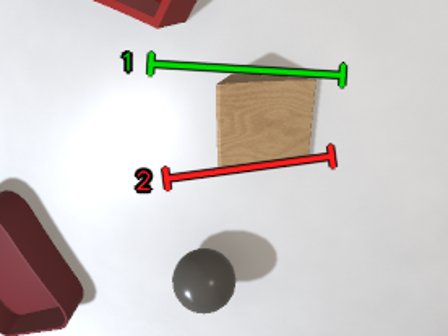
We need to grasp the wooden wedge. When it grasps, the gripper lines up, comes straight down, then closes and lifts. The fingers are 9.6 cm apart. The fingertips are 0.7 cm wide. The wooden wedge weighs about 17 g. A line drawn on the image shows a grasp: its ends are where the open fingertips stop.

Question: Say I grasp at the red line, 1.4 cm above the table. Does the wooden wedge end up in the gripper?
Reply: No.
